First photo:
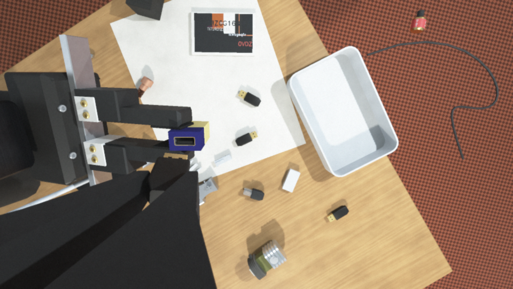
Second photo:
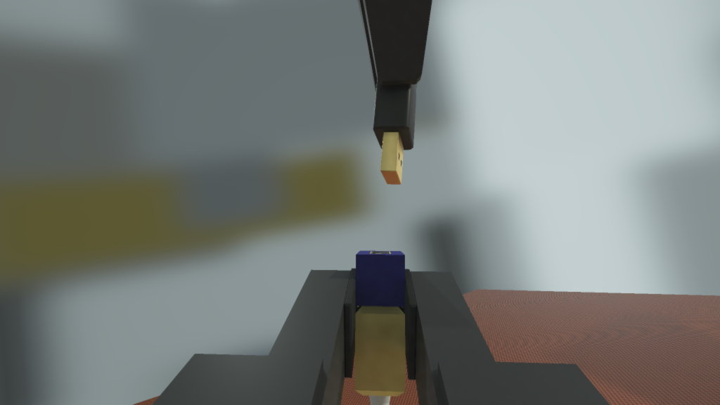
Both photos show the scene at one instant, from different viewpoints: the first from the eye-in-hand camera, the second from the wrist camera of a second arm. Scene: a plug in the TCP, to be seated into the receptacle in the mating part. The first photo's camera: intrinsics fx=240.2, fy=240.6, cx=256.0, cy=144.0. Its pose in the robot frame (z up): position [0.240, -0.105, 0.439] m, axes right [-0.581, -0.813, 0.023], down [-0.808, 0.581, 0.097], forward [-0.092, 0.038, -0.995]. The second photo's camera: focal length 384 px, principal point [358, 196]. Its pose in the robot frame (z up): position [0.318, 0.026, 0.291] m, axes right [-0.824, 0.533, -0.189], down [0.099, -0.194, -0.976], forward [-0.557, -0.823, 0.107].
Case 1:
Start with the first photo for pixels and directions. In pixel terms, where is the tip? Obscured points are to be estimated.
[176, 157]

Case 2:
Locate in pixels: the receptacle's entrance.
[184, 141]

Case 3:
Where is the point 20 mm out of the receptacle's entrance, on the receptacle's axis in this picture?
[174, 151]

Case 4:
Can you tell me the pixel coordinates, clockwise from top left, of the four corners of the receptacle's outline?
[174, 137], [194, 137], [194, 145], [175, 145]

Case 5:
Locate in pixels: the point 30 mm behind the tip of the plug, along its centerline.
[168, 185]

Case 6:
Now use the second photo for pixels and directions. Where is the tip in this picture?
[391, 178]

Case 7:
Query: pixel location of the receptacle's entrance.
[380, 252]

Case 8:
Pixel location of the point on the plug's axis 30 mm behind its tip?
[397, 86]

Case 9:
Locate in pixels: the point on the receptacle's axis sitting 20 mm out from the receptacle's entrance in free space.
[380, 182]

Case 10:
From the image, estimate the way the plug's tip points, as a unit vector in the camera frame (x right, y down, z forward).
[-0.09, 0.96, -0.26]

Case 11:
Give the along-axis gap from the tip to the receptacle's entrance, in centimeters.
2.1 cm

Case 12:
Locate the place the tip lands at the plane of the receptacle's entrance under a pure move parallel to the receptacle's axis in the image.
[391, 252]

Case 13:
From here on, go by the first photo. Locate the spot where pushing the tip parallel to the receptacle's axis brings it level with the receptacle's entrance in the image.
[186, 145]

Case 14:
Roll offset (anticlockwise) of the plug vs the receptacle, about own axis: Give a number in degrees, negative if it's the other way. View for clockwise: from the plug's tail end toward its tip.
-10

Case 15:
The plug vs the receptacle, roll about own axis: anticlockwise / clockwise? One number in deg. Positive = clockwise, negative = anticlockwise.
10

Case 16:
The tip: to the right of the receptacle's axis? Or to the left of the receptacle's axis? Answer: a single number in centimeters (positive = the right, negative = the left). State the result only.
0.1

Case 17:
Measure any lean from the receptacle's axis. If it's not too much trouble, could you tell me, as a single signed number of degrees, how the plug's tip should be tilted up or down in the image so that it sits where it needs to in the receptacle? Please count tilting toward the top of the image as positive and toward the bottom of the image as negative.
-4°

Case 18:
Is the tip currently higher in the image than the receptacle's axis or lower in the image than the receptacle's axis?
lower

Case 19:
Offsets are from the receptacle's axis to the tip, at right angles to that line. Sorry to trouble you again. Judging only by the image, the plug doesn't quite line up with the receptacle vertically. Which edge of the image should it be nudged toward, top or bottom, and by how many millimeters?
Top, 3 mm

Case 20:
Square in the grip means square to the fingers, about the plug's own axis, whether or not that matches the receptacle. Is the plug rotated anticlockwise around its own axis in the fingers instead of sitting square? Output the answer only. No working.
no
